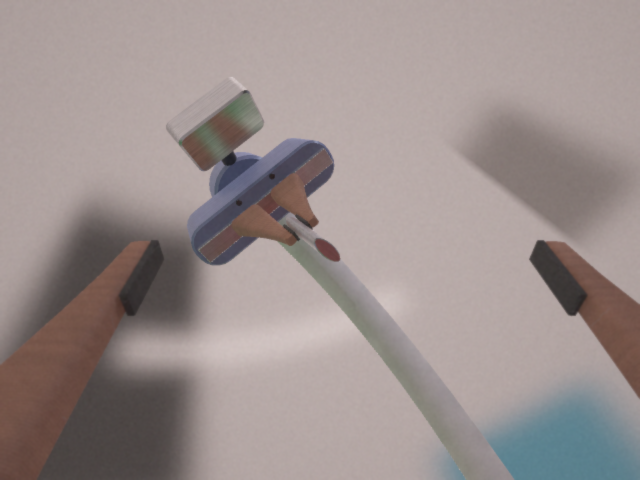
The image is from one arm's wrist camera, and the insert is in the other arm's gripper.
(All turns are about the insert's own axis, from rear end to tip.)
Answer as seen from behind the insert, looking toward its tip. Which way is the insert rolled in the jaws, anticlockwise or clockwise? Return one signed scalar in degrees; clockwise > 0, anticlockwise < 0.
11

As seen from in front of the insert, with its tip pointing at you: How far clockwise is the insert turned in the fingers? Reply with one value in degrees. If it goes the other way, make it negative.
-11

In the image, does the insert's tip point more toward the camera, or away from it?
toward
